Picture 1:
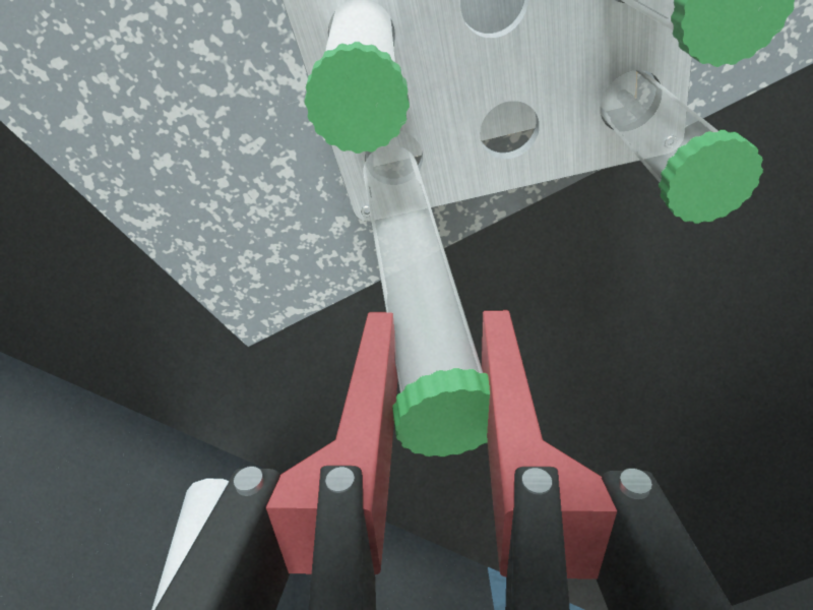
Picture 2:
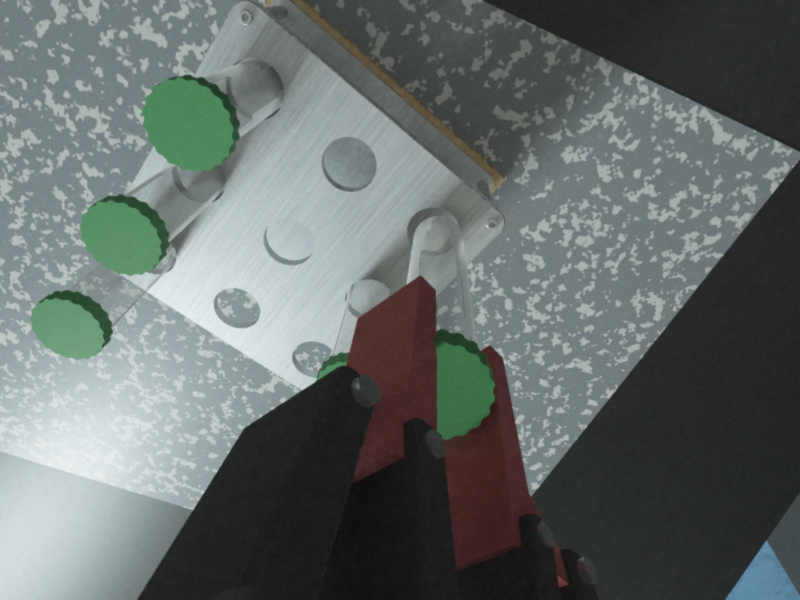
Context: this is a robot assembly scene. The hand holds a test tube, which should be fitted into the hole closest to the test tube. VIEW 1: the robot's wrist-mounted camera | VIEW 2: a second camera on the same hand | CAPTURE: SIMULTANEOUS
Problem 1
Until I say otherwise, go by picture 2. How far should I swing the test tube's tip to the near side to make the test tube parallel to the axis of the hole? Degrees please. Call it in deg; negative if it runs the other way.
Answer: 6.6
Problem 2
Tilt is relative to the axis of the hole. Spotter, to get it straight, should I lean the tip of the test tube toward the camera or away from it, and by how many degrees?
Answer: Toward the camera, 6.6°
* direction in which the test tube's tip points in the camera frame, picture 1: [-0.14, -0.68, 0.72]
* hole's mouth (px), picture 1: (393, 158)
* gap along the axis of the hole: 6.0 mm
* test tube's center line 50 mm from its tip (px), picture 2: (437, 286)
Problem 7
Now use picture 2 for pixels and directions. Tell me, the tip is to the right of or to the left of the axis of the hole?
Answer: right
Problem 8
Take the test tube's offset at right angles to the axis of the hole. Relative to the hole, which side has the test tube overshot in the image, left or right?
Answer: Right
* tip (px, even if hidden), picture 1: (390, 169)
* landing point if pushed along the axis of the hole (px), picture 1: (389, 161)
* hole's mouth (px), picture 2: (433, 232)
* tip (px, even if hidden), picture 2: (438, 239)
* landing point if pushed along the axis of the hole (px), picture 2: (438, 233)
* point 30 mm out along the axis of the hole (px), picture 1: (396, 198)
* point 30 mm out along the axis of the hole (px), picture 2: (432, 264)
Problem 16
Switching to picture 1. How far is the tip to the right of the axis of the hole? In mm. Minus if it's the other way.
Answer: -1.6
